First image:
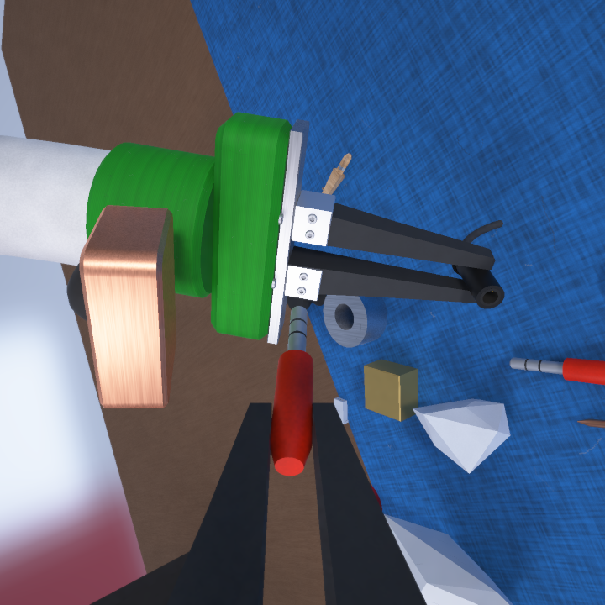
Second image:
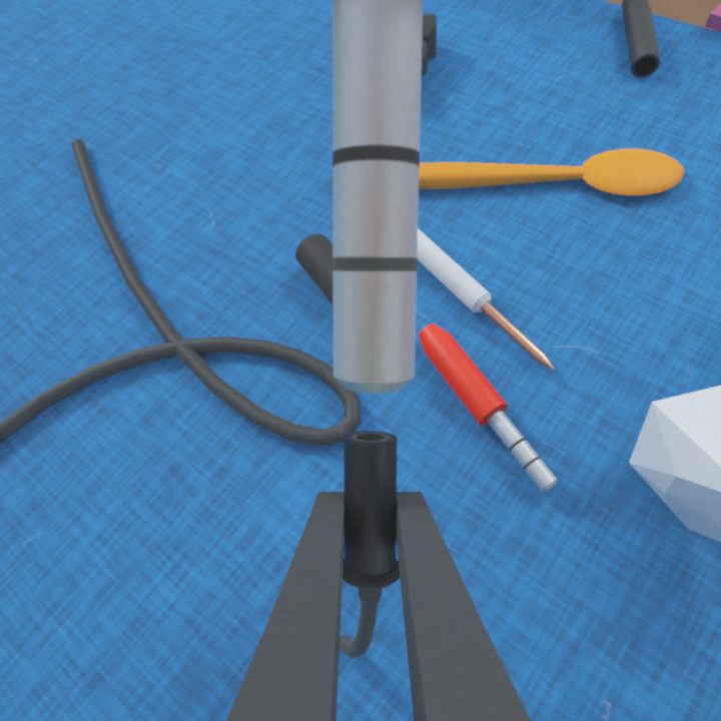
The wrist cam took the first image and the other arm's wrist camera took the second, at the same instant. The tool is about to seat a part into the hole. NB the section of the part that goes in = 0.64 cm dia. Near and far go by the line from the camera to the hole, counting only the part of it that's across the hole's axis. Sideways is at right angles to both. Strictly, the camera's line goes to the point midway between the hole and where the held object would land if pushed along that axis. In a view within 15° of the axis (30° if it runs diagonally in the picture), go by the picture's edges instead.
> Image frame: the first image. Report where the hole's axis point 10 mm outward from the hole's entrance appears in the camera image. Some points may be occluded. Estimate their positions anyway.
[498, 310]
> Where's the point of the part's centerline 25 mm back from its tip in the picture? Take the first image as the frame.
[296, 353]
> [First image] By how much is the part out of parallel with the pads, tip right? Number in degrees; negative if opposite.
+3
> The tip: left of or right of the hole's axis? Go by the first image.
Left
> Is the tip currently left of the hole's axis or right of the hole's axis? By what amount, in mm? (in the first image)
75.1 mm left
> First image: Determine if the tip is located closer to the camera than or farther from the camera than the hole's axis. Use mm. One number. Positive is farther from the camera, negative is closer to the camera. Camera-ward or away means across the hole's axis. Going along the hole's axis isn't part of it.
-43.8
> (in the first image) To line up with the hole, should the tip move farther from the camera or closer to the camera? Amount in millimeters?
43.8 mm farther
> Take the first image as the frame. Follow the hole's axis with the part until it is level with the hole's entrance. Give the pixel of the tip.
[298, 276]
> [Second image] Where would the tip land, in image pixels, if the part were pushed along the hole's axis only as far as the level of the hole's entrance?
[372, 694]
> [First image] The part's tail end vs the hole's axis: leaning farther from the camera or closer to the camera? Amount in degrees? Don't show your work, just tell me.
1° closer
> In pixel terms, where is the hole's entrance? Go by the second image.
[370, 437]
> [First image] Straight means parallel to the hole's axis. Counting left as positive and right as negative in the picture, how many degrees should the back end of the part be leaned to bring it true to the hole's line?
-3°
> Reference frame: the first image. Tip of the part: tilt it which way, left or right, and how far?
3° to the left
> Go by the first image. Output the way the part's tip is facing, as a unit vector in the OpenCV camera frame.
[0.03, -0.56, 0.83]
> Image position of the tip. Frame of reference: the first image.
[299, 311]
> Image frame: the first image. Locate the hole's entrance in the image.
[490, 297]
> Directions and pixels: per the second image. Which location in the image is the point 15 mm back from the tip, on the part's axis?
[375, 189]
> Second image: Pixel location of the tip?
[373, 386]
